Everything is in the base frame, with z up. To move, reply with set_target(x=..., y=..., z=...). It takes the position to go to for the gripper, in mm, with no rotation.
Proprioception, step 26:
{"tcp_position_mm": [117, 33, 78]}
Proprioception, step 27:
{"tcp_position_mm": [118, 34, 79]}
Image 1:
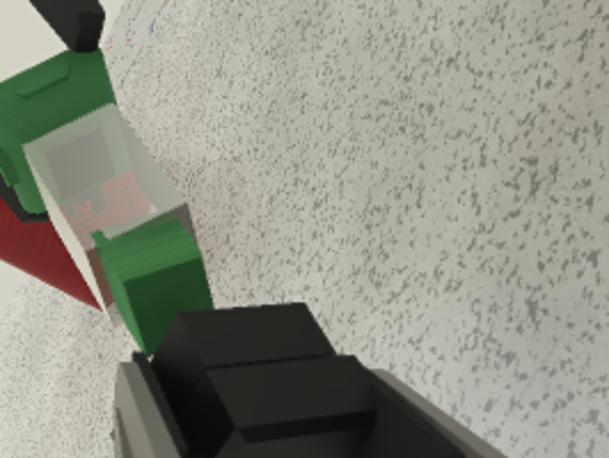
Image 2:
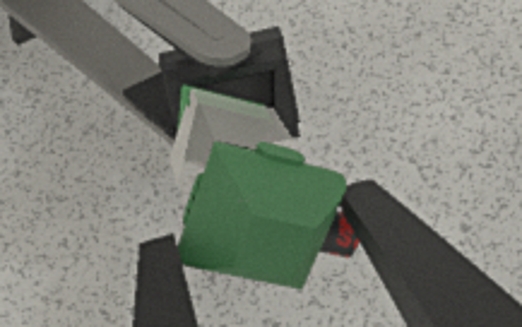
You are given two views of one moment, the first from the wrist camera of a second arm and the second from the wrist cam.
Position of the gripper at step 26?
[117, 33, 78]
